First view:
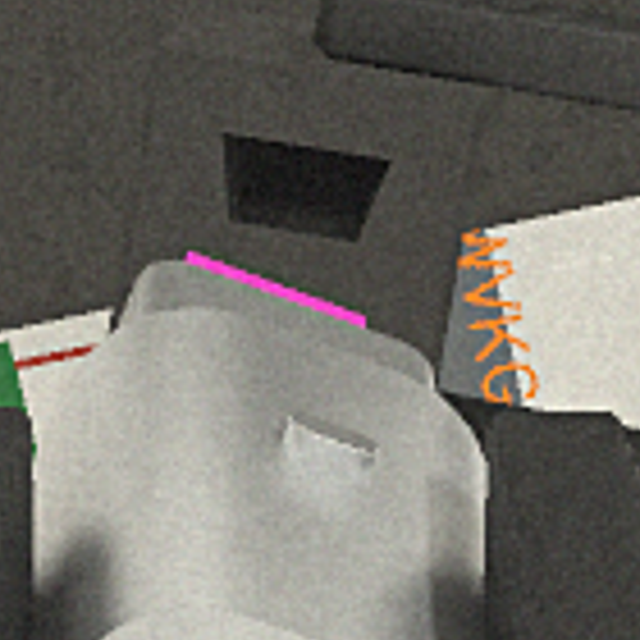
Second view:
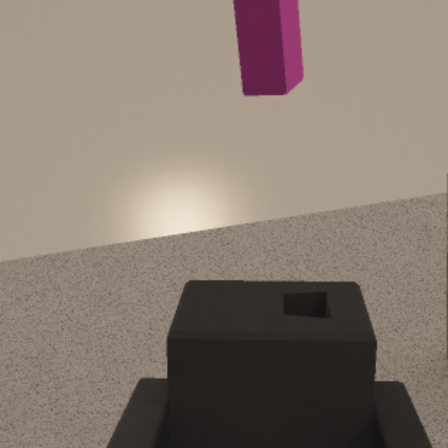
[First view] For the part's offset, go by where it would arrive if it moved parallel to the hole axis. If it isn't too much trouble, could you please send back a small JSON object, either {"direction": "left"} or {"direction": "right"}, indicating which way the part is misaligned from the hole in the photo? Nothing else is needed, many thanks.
{"direction": "left"}

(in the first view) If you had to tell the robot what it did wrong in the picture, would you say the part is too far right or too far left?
I'd say it's too far left.

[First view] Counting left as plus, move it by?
-1.1 mm

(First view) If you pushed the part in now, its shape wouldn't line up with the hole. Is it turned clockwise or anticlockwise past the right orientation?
It's turned clockwise past it.

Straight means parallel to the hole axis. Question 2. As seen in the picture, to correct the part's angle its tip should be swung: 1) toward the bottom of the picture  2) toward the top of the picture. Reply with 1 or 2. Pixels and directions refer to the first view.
1

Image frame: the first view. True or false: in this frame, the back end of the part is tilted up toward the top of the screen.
False

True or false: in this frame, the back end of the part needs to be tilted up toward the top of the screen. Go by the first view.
True

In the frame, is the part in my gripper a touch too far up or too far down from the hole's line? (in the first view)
down

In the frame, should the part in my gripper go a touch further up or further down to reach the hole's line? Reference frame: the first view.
up

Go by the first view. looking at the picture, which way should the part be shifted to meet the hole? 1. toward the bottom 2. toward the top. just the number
2

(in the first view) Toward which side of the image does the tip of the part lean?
Left

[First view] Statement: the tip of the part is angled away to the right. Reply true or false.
false

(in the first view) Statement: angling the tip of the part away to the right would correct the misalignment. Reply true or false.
true
